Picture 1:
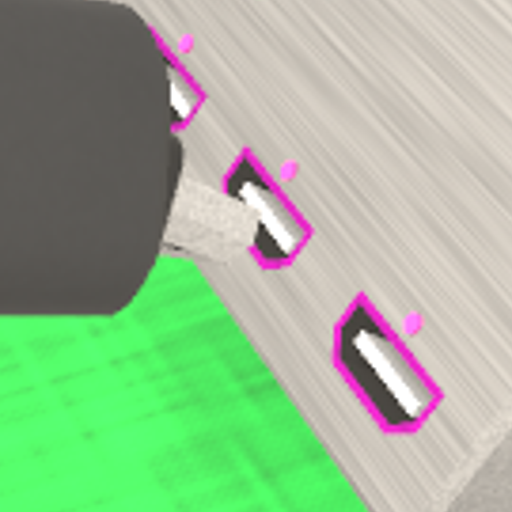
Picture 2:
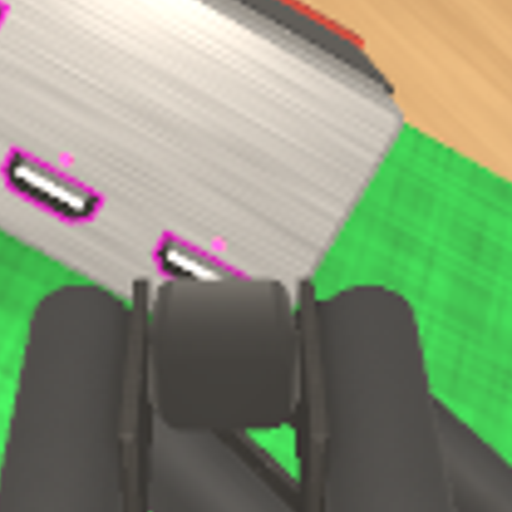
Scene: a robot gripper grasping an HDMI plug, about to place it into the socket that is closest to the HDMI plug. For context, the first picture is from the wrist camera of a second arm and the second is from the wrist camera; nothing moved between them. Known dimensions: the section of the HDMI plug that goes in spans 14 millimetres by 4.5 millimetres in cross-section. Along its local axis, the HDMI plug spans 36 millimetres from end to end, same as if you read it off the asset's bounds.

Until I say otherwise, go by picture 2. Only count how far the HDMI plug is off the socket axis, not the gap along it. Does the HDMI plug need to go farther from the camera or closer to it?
Farther from the camera, by 4.5 mm.
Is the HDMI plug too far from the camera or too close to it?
Too close to the camera, by 4.5 mm.
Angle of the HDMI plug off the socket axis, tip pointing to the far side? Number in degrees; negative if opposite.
-1
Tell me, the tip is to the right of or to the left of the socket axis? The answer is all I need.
right
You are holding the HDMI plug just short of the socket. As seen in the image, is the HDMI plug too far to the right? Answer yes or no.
Yes
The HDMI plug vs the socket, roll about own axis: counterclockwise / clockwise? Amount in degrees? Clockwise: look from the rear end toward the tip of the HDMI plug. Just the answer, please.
counterclockwise, 30°
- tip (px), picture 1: [199, 232]
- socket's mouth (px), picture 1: [380, 369]
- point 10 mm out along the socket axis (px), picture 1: [300, 338]
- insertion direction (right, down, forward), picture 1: [0.66, 0.24, 0.72]
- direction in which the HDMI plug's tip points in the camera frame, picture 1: [0.65, 0.22, 0.72]
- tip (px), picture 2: [221, 294]
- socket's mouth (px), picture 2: [200, 273]
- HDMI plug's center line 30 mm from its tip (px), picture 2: [224, 375]
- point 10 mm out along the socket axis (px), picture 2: [200, 292]
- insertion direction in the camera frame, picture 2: [-0.01, -0.21, 0.98]
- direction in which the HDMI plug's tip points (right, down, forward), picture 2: [-0.02, -0.23, 0.97]
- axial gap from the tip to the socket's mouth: 25.6 mm
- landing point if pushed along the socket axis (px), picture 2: [220, 245]
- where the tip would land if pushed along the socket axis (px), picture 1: [416, 326]
